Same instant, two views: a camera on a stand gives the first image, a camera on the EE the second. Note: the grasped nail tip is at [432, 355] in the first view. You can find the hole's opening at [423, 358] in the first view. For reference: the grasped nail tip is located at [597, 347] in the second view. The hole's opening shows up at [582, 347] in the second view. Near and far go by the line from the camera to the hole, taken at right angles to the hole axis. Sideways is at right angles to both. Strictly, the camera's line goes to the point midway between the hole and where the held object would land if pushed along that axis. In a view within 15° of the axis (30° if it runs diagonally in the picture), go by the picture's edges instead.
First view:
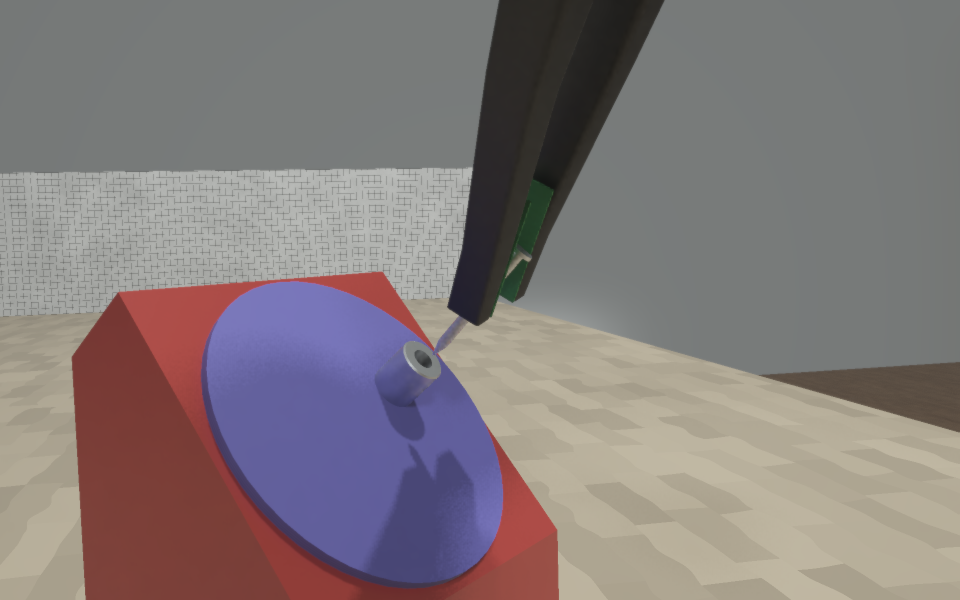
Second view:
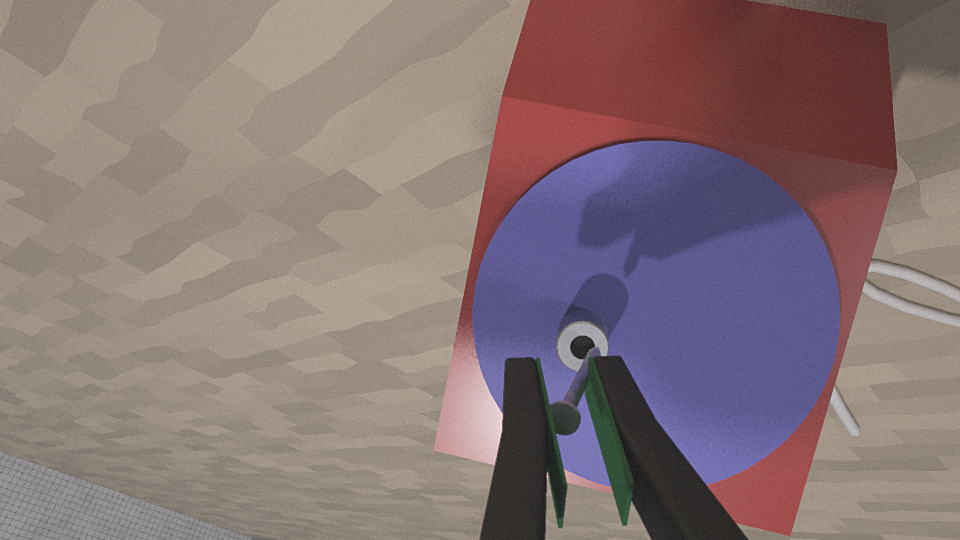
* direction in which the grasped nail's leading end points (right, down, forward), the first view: [-0.62, 0.74, 0.26]
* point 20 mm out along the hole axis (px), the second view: [583, 372]
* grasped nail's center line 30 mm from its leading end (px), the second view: [569, 405]
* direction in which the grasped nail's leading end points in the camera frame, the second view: [0.33, -0.26, 0.91]
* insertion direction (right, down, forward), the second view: [0.13, -0.15, 0.98]
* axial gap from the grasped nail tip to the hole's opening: 5 mm
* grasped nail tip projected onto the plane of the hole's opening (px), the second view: [597, 341]
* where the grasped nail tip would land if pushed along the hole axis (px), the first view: [420, 366]
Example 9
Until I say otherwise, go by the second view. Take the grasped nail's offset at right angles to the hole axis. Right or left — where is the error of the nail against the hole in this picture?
Right
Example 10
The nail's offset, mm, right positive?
3 mm
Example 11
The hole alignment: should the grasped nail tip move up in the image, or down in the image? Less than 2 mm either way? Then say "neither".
neither
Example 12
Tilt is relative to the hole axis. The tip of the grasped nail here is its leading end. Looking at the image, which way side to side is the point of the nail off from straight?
Right
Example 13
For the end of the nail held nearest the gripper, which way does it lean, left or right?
left
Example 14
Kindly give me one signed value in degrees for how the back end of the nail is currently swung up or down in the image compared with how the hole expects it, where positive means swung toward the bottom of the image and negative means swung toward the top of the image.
+7°
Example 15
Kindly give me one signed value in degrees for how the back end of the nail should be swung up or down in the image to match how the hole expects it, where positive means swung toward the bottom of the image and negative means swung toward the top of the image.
-7°
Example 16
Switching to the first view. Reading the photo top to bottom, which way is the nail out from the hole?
Toward the bottom
